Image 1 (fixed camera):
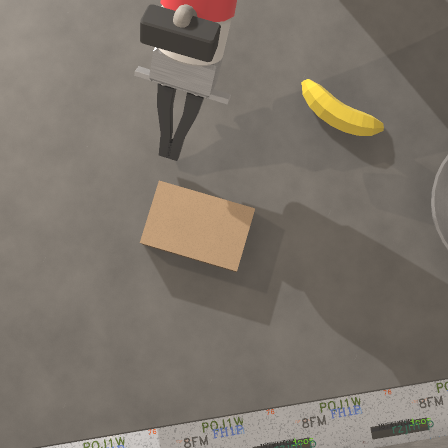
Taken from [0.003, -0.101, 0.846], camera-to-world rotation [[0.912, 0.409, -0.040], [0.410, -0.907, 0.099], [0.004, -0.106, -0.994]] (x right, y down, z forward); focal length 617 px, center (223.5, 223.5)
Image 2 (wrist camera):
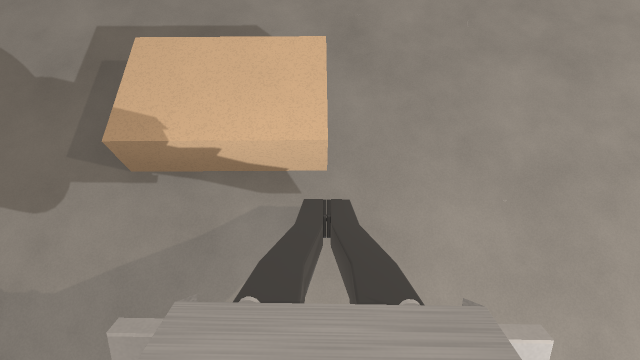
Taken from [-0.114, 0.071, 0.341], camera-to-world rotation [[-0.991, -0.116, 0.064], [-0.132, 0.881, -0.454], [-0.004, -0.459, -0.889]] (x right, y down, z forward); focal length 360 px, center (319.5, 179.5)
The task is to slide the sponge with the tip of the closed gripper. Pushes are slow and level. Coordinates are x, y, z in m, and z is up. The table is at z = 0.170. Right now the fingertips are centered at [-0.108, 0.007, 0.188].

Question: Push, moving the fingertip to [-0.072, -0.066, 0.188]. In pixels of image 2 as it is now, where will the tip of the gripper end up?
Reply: [278, 81]

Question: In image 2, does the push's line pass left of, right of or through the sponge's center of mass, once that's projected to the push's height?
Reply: Right of it

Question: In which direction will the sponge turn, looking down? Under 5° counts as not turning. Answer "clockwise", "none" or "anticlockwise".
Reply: anticlockwise

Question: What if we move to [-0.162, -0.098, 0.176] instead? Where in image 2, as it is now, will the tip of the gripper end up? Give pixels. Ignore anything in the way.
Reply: [435, 69]

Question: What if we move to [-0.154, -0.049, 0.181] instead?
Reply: [424, 129]
